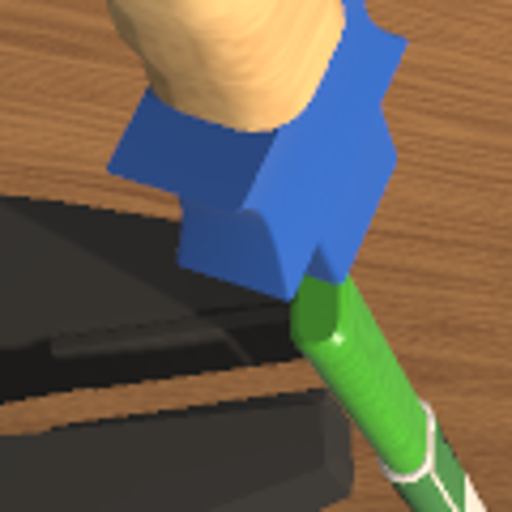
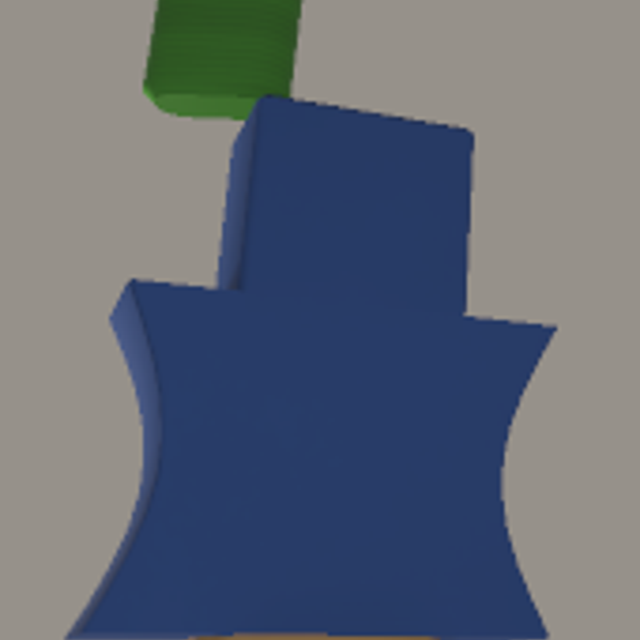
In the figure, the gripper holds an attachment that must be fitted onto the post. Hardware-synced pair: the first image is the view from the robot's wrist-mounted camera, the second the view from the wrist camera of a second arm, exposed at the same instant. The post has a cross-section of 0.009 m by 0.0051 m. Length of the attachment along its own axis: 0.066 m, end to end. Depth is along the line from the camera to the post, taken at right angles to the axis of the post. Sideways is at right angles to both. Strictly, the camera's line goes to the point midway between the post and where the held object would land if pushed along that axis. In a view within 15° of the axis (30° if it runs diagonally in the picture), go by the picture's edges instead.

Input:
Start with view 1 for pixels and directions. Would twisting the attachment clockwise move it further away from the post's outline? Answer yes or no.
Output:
Yes
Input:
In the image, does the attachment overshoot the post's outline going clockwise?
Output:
Yes.
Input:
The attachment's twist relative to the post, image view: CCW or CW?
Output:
CW
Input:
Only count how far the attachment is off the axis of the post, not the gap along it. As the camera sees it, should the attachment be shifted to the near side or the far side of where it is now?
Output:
the near side
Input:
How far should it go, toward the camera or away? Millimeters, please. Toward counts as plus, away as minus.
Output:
+7.3 mm
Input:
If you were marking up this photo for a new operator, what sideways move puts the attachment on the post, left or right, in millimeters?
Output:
Left, 4.6 mm
